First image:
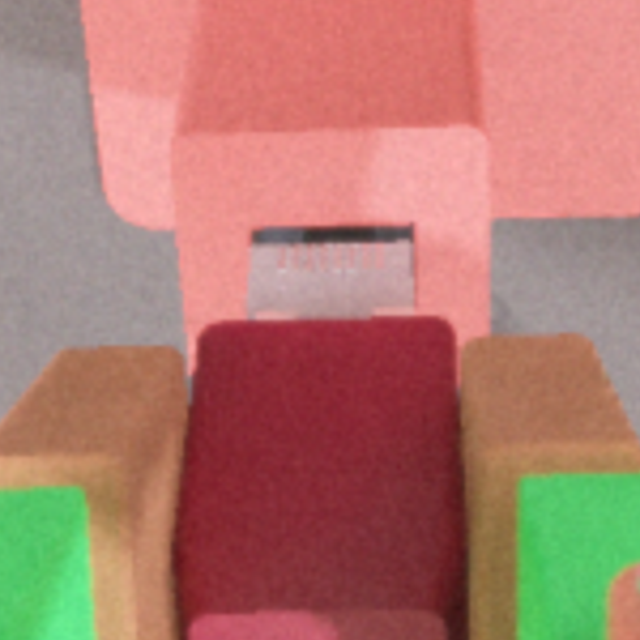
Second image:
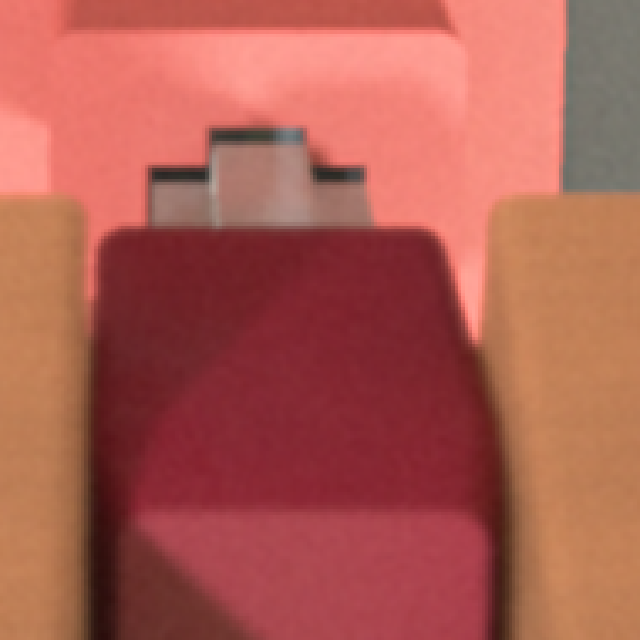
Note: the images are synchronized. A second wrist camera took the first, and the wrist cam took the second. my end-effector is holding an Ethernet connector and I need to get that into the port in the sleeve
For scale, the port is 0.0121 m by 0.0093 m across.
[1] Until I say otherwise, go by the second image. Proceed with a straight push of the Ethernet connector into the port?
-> Yes. It's lined up and straight, so slide it straight in.
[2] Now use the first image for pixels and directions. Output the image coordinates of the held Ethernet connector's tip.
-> (333, 282)
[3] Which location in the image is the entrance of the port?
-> (334, 267)
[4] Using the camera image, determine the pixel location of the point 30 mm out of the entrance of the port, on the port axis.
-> (325, 510)
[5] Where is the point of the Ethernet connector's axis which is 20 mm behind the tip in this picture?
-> (328, 438)
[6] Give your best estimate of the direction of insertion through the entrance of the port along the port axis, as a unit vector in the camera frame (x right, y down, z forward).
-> [0.03, -0.63, 0.78]
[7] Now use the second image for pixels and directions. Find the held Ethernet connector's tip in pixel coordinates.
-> (257, 239)
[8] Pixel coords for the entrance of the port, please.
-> (256, 226)
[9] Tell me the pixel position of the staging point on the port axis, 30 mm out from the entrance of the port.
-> (283, 459)
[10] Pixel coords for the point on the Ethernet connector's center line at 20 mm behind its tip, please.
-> (274, 387)
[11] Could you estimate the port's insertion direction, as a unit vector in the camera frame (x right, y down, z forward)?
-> [0.00, -0.20, 0.98]
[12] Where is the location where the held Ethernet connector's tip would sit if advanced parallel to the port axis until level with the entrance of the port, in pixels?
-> (256, 226)
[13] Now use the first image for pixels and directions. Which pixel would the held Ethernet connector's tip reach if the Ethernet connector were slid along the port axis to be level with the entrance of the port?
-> (333, 267)
